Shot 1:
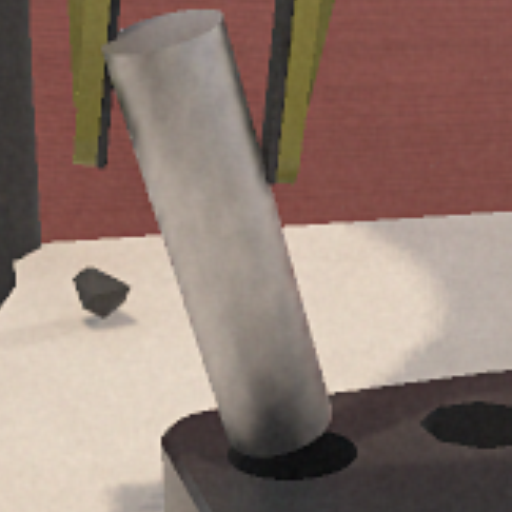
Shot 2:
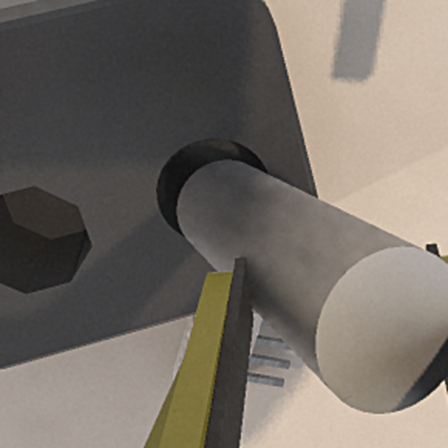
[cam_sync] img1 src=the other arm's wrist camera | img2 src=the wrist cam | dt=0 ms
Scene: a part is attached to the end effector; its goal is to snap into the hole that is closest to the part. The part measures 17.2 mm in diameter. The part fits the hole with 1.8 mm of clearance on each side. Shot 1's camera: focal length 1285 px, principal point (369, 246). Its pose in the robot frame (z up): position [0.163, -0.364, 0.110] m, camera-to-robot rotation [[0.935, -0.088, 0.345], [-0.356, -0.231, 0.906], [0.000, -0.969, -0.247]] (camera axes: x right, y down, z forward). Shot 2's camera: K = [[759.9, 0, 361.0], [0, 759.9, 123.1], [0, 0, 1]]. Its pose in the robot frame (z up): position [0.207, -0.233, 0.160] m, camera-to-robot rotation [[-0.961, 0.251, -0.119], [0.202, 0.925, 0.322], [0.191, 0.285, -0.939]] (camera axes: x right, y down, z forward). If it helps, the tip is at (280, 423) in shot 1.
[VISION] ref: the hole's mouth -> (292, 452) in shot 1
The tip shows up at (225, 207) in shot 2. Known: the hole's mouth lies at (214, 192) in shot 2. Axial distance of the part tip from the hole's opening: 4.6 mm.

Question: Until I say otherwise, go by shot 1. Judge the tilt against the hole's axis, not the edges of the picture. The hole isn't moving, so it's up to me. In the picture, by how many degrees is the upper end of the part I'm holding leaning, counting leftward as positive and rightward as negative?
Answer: 13°

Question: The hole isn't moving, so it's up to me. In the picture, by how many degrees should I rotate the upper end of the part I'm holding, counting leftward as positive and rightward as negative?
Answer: -13°

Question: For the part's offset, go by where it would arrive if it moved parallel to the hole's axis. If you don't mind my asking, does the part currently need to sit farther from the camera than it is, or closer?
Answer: closer

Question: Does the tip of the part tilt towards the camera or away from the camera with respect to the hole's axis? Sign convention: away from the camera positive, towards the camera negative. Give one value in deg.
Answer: 12

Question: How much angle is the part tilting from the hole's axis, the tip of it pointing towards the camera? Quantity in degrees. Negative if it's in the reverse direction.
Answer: -12
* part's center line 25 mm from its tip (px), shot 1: (239, 288)
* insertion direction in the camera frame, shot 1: [0.00, 0.97, 0.25]
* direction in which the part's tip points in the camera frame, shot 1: [0.21, 0.87, 0.44]
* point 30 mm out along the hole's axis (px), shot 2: (216, 267)
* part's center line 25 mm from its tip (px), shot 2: (268, 239)
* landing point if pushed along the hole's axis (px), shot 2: (224, 197)
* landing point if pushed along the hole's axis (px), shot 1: (280, 450)
